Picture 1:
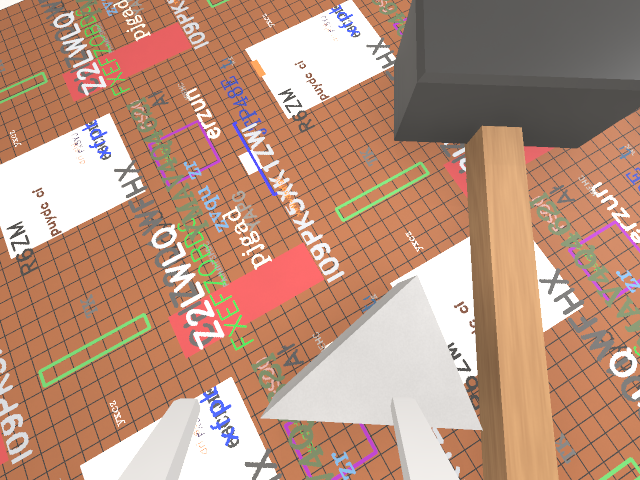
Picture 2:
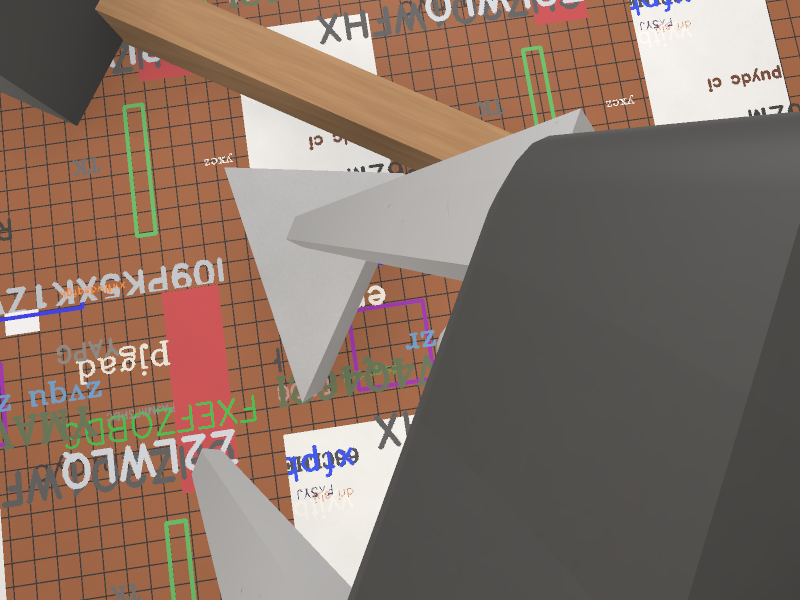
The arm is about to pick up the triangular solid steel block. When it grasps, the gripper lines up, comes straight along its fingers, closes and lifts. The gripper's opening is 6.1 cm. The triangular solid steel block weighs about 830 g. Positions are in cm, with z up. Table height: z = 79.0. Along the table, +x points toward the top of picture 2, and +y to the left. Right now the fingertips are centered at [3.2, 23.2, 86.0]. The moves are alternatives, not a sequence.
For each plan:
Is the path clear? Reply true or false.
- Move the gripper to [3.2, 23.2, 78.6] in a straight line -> false
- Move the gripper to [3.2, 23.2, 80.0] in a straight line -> false
